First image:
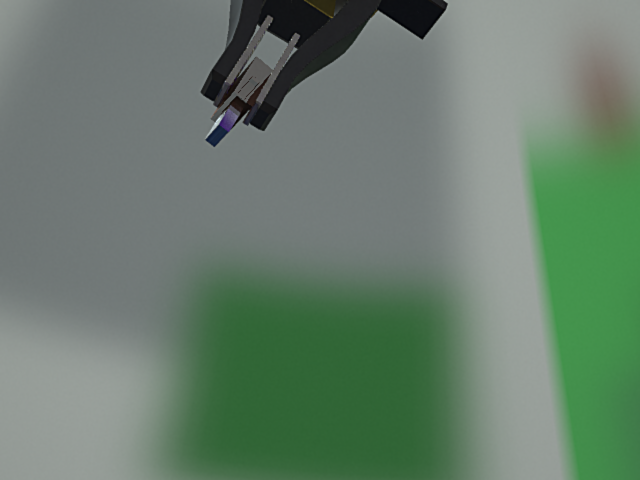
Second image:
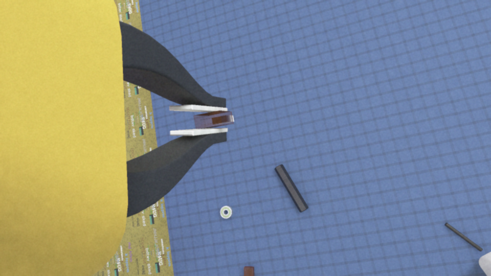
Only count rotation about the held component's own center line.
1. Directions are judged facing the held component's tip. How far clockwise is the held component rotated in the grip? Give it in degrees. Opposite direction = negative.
9
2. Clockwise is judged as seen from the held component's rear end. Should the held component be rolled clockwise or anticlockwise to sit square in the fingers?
Clockwise
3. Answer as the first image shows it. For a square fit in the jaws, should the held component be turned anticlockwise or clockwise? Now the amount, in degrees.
Anticlockwise, 9°
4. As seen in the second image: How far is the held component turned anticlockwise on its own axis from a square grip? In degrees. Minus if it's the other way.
9
